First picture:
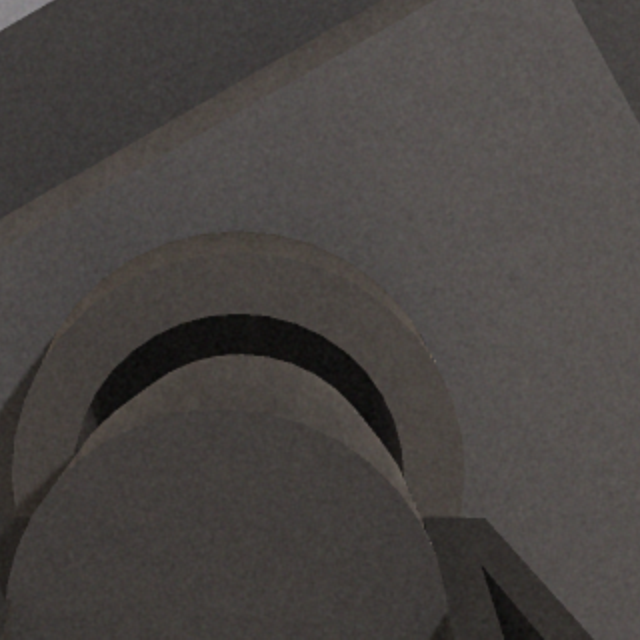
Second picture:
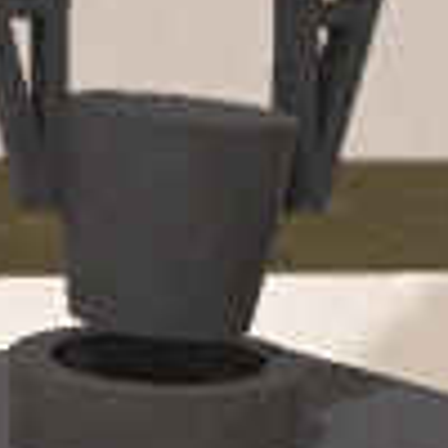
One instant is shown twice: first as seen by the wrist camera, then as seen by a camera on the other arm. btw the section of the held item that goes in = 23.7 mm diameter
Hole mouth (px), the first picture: (238, 475)
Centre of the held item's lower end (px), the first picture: (241, 494)
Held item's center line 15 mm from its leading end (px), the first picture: (231, 574)
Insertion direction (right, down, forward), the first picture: [0.00, -0.12, 0.99]
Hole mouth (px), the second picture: (158, 357)
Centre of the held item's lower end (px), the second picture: (159, 318)
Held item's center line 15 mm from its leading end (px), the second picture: (173, 181)
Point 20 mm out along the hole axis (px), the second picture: (169, 175)
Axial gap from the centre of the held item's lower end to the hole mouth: 4.4 mm
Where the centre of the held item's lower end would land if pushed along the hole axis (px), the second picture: (157, 357)
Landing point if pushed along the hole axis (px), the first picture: (241, 475)
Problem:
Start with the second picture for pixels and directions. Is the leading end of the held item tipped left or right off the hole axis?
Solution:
Left
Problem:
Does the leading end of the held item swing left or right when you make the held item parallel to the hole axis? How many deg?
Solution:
3° right
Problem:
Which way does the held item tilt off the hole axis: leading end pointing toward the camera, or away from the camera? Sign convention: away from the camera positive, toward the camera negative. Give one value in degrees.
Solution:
-1
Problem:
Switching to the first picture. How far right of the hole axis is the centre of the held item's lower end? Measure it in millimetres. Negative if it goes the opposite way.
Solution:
0.2
